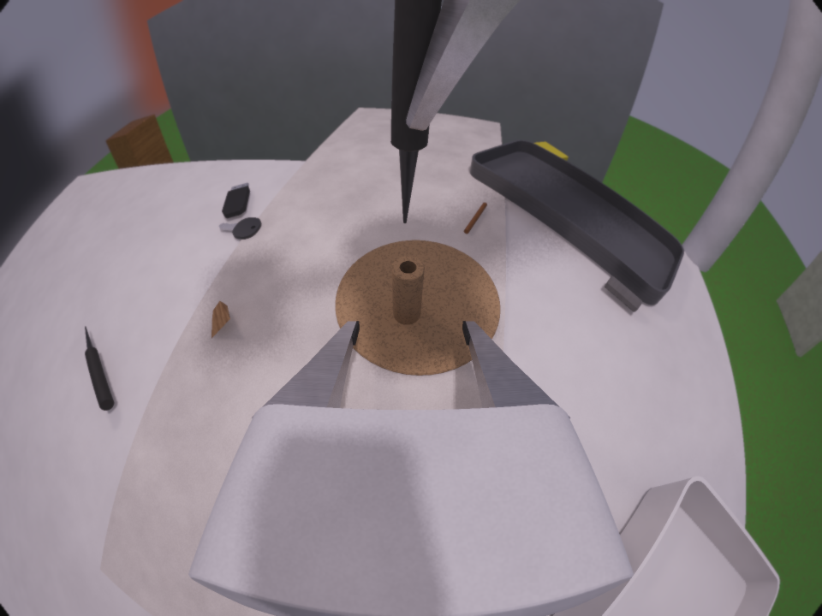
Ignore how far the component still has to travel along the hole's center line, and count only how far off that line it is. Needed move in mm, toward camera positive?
-2.5 mm
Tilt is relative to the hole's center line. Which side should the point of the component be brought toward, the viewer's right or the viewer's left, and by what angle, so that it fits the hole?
The viewer's right, 2°
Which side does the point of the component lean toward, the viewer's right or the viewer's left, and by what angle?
The viewer's left, 2°
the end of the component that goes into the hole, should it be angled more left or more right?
right
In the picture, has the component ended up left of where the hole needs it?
Yes
